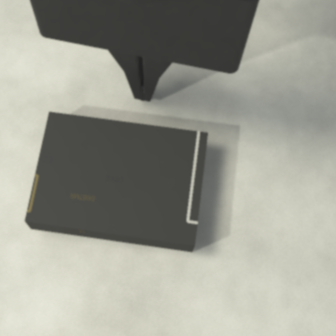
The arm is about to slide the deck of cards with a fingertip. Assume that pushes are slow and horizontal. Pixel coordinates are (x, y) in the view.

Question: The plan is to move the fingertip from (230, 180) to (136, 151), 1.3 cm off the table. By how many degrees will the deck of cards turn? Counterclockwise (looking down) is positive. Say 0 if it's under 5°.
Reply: 17
